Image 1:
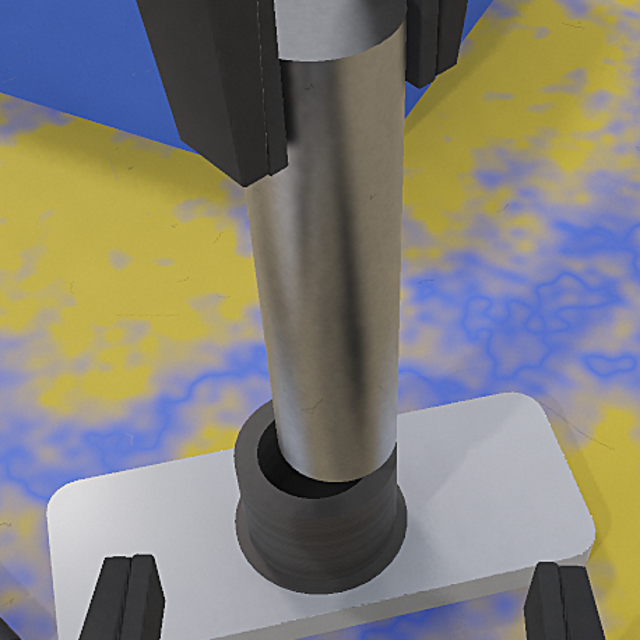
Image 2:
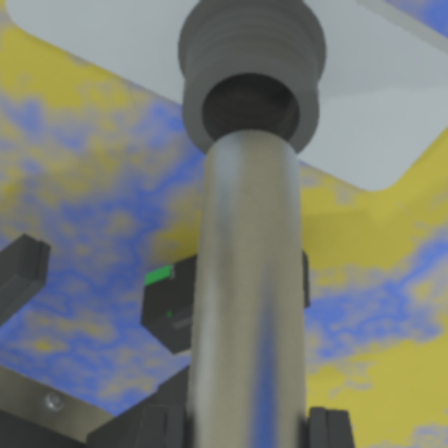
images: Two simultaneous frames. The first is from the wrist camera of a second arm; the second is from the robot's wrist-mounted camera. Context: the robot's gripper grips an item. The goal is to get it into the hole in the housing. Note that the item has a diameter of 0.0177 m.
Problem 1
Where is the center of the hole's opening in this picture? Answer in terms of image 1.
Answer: [315, 450]
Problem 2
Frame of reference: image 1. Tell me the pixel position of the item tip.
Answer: [337, 433]
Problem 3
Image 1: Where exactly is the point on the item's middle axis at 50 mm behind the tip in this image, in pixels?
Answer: [321, 146]
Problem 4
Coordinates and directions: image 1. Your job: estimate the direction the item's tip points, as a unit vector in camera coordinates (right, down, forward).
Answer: [0.02, 0.55, 0.83]
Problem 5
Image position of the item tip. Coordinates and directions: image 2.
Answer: [251, 169]
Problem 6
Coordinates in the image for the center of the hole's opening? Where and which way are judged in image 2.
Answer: [250, 115]
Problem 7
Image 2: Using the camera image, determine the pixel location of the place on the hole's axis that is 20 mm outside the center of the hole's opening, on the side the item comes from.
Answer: [249, 188]
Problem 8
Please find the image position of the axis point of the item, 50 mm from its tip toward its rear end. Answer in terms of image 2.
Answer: [247, 392]
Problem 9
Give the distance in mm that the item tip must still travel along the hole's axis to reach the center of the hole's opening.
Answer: 8.8 mm
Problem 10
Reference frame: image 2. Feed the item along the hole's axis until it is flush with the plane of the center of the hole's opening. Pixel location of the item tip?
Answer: [252, 138]
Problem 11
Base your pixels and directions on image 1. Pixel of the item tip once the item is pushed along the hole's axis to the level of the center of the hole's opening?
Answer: [339, 468]
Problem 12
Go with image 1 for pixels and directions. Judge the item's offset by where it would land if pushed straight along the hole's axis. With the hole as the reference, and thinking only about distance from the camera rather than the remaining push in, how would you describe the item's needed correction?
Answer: Further from the camera
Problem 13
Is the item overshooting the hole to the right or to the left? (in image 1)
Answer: right
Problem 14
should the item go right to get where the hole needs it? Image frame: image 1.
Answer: no
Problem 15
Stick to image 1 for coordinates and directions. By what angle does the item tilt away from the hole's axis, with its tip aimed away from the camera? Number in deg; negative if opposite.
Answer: 0
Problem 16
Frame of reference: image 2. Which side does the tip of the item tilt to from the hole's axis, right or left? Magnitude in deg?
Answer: 0°
